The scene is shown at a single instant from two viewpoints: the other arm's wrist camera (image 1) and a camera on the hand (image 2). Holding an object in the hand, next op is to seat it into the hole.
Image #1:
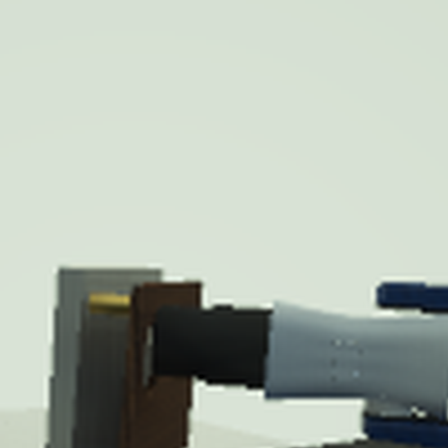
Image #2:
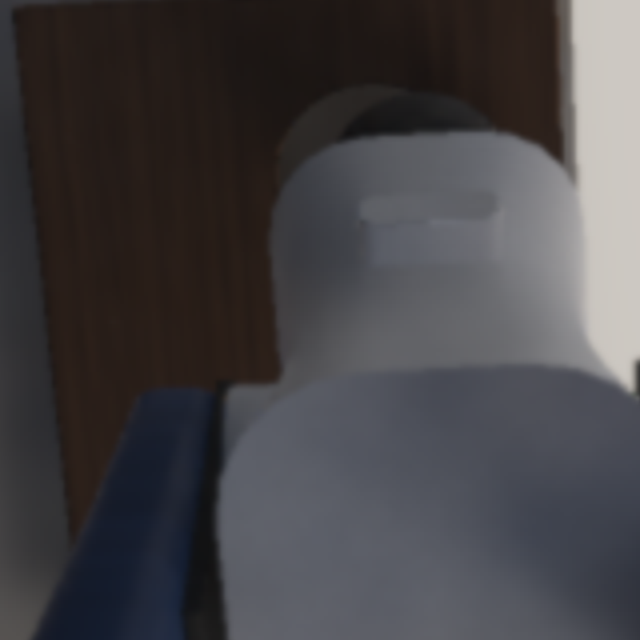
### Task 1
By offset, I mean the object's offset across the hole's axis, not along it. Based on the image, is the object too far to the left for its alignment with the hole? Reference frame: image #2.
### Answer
No

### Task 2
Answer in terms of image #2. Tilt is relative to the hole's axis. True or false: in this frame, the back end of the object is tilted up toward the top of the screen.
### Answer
False
